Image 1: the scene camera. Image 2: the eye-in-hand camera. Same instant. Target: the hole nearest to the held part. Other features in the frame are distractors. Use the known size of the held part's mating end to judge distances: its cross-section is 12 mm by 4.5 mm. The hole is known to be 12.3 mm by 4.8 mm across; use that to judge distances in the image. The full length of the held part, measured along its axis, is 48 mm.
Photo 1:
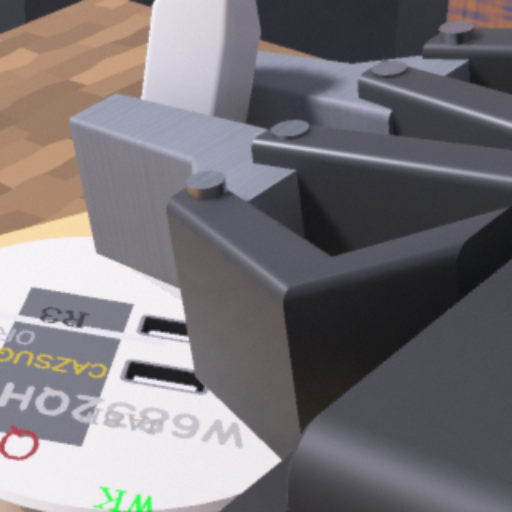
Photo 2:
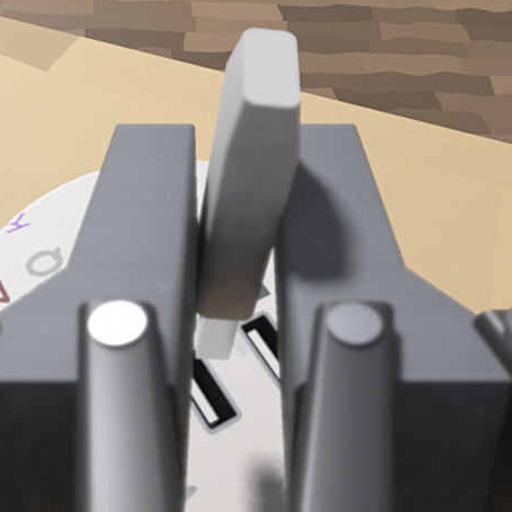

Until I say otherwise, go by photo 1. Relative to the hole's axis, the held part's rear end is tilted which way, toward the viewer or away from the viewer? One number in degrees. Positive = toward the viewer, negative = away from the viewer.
1
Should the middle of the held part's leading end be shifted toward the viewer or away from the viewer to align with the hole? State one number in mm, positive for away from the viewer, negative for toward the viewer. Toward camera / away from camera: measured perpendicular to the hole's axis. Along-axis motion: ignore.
-0.5
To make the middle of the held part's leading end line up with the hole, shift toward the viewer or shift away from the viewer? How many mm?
0.5 mm toward
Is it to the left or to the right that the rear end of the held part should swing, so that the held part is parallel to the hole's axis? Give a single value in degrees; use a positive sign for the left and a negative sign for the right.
2
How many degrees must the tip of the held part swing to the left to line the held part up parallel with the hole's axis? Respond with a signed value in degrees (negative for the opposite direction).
-2
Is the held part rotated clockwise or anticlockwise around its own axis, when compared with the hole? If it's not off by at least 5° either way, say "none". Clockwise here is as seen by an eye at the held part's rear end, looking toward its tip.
Clockwise
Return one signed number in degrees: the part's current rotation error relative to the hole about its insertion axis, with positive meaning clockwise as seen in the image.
33
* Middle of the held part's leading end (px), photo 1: [168, 283]
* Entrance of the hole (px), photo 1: [166, 376]
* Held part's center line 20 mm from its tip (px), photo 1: [185, 165]
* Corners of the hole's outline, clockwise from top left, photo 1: [129, 361], [207, 374], [203, 392], [123, 379]
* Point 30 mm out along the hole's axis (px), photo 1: [183, 207]
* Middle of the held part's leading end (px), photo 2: [213, 319]
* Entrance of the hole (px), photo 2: [202, 388]
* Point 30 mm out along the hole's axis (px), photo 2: [227, 269]
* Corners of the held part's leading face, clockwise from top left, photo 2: [198, 280], [229, 282], [229, 361], [195, 359]
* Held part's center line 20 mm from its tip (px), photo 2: [232, 234]
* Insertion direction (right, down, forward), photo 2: [-0.13, 0.73, 0.67]
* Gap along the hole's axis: 16.7 mm
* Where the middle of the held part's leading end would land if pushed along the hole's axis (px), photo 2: [200, 381]
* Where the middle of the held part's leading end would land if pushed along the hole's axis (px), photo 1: [159, 374]
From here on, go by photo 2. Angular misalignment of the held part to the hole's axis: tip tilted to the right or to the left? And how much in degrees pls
1° left
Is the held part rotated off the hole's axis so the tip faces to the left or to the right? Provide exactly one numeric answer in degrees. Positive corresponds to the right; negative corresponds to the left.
-1
